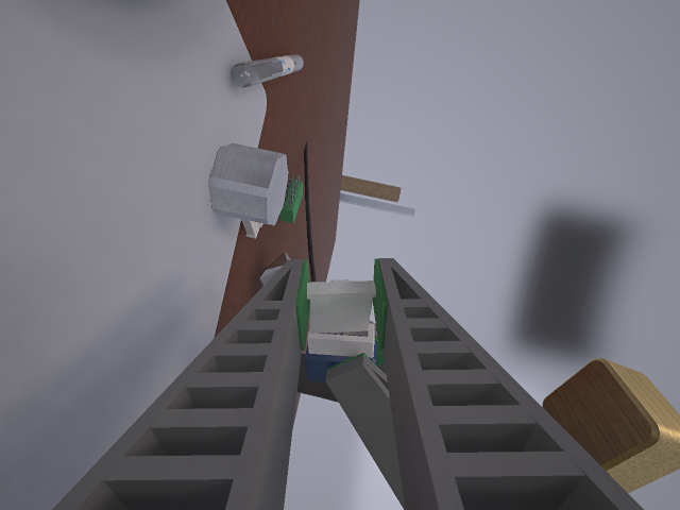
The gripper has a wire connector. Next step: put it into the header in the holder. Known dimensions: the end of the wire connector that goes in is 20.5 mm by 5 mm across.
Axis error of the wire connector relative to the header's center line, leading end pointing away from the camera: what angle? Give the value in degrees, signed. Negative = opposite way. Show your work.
Leading end at (338, 327)
10 mm back along its center line: (340, 307)
If it were straight, that would be at (338, 305)
The difference has a component of 2.1 px toward the camera
At about 1.95 px/mm, that's 2.1 / 1.95 = 1.1 mm
Its rear end leans asin(1.1 / 10) = 6° that way, so its leading end points away from the camera
Answer: 6
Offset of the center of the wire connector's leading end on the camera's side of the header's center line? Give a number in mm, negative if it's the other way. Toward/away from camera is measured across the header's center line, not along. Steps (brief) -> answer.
Leading end at (338, 327), header at (341, 330)
Gap along the axis ≈ 9.1 mm
Pushed straight in, it lands at (338, 345)
Its miss has a component of 14.9 px toward the camera
Scale that way ≈ 1.95 px/mm
Offset = 14.9 / 1.95 = 7.6 mm
Answer: 7.6
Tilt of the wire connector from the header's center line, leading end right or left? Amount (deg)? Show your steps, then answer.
Leading end at (338, 327)
10 mm back along its center line: (340, 307)
If it were straight, that would be at (338, 305)
The difference has a component of 1.6 px right
At about 2.95 px/mm, that's 1.6 / 2.95 = 0.5 mm
Its rear end leans asin(0.5 / 10) = 3° that way, so its leading end points left
Answer: 3 degrees left
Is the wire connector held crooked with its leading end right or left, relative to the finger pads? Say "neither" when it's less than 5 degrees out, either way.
neither
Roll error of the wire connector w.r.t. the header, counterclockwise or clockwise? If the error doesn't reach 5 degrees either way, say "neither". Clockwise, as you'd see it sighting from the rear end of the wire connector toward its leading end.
counterclockwise
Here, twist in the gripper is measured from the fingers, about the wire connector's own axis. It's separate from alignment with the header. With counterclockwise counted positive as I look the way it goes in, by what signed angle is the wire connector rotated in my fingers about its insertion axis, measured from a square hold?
5°
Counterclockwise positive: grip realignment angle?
-5°
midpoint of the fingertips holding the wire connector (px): (341, 280)
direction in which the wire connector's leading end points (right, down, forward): [-0.05, 0.79, 0.61]
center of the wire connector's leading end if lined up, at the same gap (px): (341, 312)
